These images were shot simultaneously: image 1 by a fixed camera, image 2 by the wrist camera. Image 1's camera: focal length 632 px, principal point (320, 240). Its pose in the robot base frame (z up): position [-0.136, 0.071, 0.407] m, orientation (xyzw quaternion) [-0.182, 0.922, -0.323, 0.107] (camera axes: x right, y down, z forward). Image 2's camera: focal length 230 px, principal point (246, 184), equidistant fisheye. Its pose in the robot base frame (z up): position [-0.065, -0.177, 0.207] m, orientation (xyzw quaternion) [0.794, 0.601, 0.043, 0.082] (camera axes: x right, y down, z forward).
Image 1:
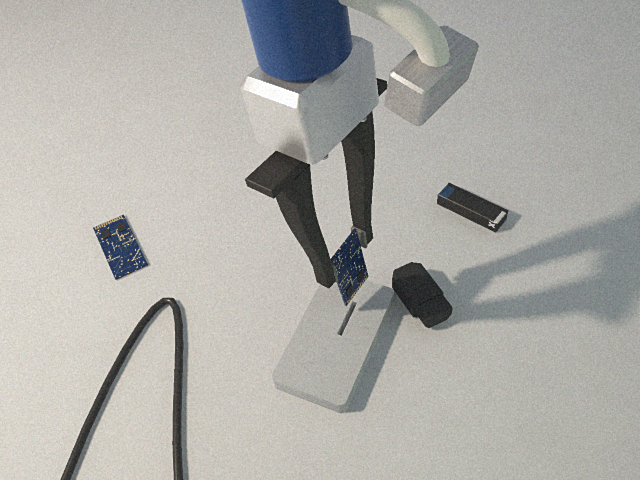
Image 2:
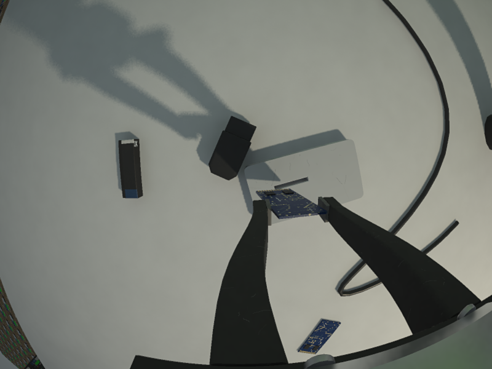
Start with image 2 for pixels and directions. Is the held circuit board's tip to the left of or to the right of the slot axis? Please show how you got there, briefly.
Leading end at (273, 190), slot at (291, 183)
Gap along the axis ≈ 11.6 mm
Pushed straight in, it lands at (271, 187)
Its miss has a component of 19.3 px to the left
Scale that way ≈ 1.15 px/mm
Offset = 19.3 / 1.15 = 16.8 mm
Answer: Left
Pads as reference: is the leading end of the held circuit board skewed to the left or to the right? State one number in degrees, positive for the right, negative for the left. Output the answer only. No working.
-9
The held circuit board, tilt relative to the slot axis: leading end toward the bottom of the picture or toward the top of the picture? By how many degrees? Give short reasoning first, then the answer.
Leading end at (273, 190)
50 mm back along its center line: (294, 207)
If it were straight, that would be at (280, 207)
The difference has a component of 0.4 px toward the top of the picture
At about 1.59 px/mm, that's 0.4 / 1.59 = 0.3 mm
Its tail end leans asin(0.3 / 50) = 0° that way
Answer: 0°
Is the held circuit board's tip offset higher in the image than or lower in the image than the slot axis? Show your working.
Leading end at (273, 190), slot at (291, 183)
Gap along the axis ≈ 11.6 mm
Pushed straight in, it lands at (271, 187)
Its miss has a component of 4.5 px toward the bottom of the picture
Scale that way ≈ 1.14 px/mm
Offset = 4.5 / 1.14 = 3.9 mm
Answer: Lower
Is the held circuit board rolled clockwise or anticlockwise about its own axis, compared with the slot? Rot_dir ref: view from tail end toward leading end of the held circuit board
Clockwise
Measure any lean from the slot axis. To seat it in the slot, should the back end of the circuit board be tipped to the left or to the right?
left
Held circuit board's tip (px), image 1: (356, 290)
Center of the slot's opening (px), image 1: (347, 317)
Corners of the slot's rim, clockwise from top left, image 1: (353, 300), (357, 302), (341, 335), (337, 333)
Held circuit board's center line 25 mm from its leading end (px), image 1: (351, 274)
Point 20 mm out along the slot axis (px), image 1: (346, 302)
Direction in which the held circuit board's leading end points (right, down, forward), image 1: [0.19, 0.52, 0.84]
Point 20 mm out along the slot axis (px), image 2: (295, 187)
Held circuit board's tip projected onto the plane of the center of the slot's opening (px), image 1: (357, 299)
